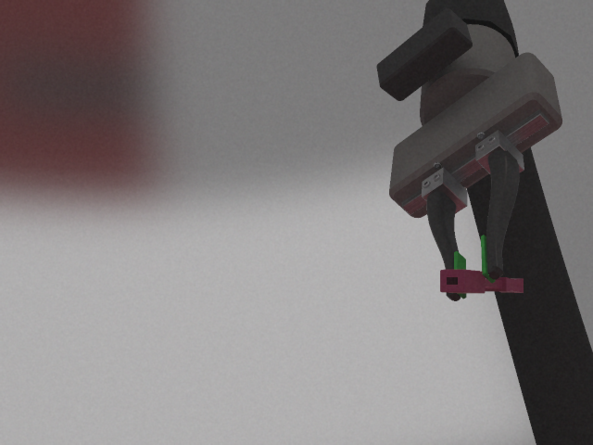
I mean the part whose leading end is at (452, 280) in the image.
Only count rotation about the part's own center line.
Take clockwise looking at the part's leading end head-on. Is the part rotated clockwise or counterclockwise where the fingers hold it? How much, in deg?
Clockwise, 27°
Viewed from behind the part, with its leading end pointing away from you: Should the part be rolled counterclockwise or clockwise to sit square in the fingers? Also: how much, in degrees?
Clockwise, 27°
